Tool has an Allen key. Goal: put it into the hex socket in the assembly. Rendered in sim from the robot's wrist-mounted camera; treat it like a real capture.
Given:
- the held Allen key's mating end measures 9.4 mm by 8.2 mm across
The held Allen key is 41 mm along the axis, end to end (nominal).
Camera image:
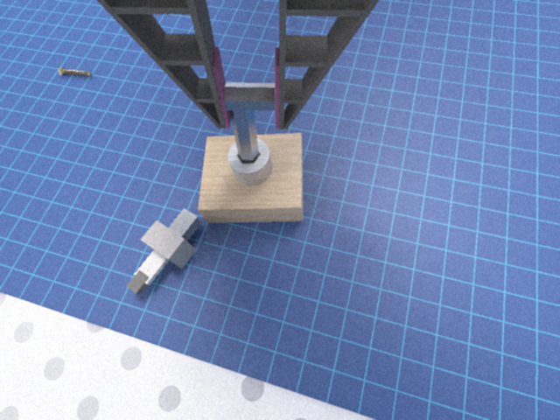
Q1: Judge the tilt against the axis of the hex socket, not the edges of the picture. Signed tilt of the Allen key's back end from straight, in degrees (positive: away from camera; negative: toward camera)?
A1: -2°
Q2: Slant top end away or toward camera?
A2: away
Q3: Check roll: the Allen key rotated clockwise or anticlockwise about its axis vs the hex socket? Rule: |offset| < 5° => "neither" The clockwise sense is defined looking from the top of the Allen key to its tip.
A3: neither
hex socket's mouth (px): (248, 154)
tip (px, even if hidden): (248, 152)
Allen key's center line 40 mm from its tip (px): (238, 88)
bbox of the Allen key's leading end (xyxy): [239, 146, 256, 159]
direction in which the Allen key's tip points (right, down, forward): [0.00, 0.40, 0.92]
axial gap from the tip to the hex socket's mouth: 1 mm
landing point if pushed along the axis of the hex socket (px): (248, 154)
